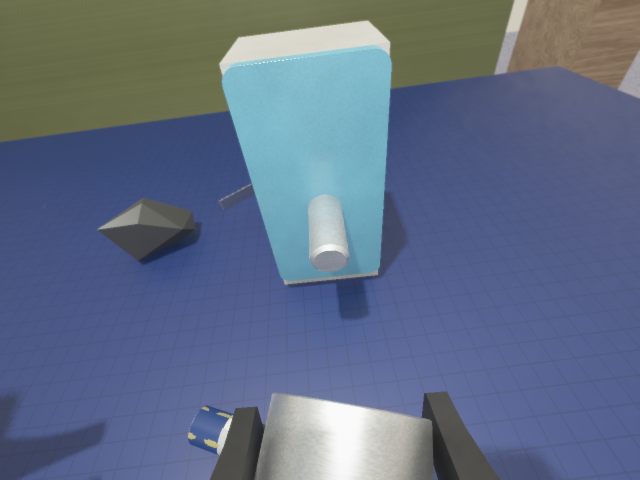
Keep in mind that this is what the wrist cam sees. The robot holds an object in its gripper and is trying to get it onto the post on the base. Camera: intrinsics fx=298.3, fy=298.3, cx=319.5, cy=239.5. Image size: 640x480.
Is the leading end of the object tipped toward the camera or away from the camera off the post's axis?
Toward
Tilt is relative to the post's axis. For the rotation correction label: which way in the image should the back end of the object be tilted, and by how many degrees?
Right, 13.2°
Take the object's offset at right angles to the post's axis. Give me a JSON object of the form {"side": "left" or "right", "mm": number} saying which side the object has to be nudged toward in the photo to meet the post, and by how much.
{"side": "left", "mm": 1.2}
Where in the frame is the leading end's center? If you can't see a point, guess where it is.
(349, 406)
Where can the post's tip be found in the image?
(330, 261)
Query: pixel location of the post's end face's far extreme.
(331, 272)
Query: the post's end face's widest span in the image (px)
32 px
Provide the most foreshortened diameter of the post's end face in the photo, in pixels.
22 px
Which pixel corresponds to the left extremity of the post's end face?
(313, 263)
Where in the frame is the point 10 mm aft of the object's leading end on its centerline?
(344, 454)
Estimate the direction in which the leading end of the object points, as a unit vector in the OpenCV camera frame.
[0.16, -0.86, 0.49]
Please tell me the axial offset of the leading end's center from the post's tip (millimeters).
49.4 mm
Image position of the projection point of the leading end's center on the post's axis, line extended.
(344, 406)
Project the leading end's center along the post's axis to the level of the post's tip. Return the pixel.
(333, 261)
